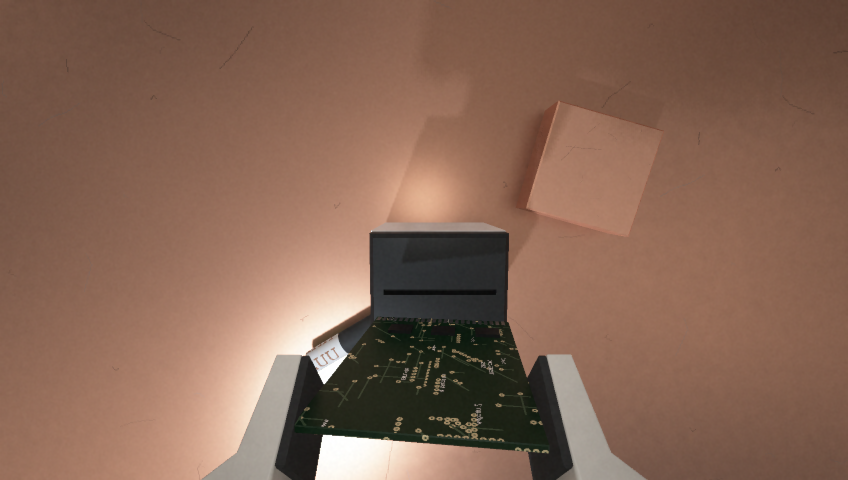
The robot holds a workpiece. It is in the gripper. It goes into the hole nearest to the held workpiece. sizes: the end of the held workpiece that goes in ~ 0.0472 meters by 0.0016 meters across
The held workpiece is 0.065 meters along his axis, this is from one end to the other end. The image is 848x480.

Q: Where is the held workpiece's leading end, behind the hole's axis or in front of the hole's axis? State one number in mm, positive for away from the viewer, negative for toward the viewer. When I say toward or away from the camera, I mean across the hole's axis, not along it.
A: +4.6
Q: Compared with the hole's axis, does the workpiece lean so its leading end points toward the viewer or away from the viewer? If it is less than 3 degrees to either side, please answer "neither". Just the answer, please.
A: neither
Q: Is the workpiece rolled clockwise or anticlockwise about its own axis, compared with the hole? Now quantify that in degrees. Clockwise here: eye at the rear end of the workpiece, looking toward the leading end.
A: 0 degrees
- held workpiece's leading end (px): (441, 321)
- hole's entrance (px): (439, 292)
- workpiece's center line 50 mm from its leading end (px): (425, 394)
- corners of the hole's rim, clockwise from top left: (383, 289), (496, 289), (496, 294), (383, 294)
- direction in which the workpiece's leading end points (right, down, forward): [0.12, -0.11, 0.99]
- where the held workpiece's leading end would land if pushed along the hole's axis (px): (438, 303)
